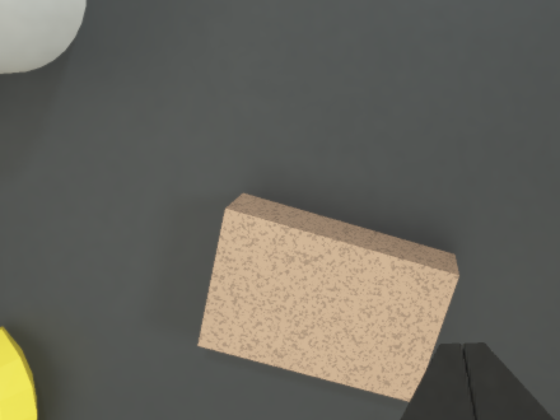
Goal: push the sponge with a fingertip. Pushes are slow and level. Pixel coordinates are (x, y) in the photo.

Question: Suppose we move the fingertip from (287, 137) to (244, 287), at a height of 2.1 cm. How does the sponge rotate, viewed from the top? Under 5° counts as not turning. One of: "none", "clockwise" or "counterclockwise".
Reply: counterclockwise
